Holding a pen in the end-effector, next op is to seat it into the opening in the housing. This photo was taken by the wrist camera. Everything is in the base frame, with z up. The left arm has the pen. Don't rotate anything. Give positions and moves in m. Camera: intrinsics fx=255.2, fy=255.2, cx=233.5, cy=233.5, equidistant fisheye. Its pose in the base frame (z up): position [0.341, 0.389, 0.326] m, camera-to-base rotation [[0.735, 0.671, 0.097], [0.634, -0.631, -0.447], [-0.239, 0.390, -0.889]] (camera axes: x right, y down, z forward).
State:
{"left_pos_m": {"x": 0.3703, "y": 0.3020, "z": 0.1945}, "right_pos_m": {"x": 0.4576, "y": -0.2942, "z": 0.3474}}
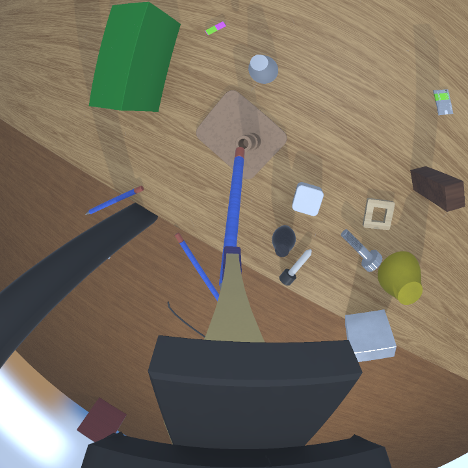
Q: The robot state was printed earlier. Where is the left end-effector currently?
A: {"x": 0.3703, "y": 0.3020, "z": 0.1945}
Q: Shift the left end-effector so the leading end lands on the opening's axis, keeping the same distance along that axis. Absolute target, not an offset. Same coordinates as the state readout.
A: {"x": 0.3652, "y": 0.3027, "z": 0.1945}
